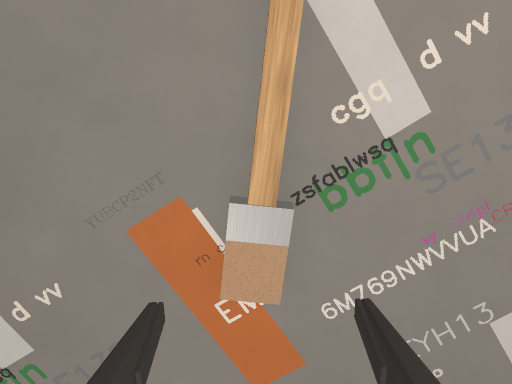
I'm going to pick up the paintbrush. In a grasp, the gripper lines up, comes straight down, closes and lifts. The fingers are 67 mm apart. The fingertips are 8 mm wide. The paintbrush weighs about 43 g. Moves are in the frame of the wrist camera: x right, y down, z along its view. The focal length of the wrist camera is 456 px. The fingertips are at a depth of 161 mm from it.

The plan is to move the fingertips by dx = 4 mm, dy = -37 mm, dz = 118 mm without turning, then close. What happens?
The fingers miss it, and close on air.

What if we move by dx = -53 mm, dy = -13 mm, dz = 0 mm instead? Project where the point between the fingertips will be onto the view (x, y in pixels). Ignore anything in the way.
[110, 273]

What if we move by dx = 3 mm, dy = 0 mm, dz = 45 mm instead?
[265, 283]

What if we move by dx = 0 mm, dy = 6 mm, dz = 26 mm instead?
[258, 307]

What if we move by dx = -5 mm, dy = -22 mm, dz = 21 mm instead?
[246, 240]

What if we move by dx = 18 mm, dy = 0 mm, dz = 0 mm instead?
[311, 309]

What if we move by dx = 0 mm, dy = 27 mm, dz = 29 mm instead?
[258, 354]

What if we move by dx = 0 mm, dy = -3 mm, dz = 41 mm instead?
[258, 279]

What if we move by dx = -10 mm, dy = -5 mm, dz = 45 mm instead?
[236, 273]
